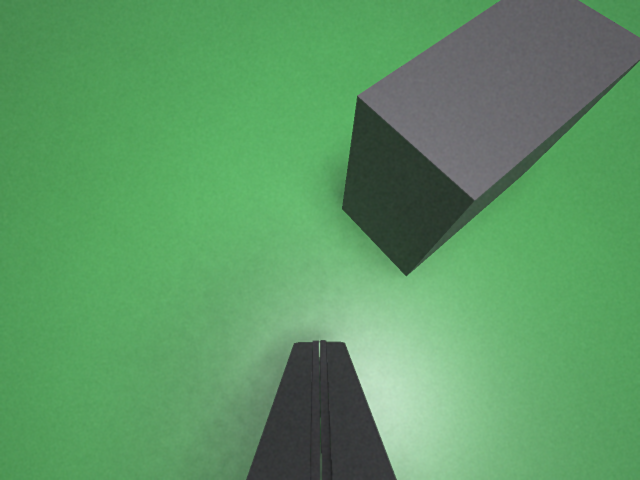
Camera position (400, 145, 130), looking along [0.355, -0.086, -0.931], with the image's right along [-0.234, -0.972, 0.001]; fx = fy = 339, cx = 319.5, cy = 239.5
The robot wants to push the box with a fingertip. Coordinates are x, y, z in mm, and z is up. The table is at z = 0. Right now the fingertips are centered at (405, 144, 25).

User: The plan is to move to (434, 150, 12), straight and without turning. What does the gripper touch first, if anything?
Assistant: Nothing
